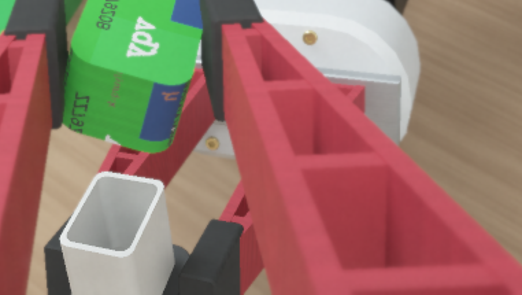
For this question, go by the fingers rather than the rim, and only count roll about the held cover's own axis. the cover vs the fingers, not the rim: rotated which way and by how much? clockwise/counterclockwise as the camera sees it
clockwise, 13°
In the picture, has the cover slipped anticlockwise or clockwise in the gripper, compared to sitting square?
clockwise
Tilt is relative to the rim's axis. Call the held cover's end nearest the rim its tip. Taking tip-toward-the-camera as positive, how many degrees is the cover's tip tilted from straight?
-10 degrees
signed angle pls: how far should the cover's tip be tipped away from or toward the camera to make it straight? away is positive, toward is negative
-10°
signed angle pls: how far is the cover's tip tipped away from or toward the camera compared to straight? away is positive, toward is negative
+10°
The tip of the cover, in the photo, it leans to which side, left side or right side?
left
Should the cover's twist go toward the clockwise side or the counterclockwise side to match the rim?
clockwise
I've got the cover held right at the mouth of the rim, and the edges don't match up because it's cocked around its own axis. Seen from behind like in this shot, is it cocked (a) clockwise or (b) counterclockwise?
b
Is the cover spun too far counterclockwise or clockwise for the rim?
Counterclockwise
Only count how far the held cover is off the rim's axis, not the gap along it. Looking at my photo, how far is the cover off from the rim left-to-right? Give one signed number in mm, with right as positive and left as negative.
+6.5 mm
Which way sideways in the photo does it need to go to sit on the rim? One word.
left
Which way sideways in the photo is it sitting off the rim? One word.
right
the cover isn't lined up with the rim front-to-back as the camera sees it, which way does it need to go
back, away from the camera
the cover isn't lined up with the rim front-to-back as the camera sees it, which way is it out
forward, toward the camera
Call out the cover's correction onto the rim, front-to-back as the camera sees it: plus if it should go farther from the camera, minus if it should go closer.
+6.2 mm
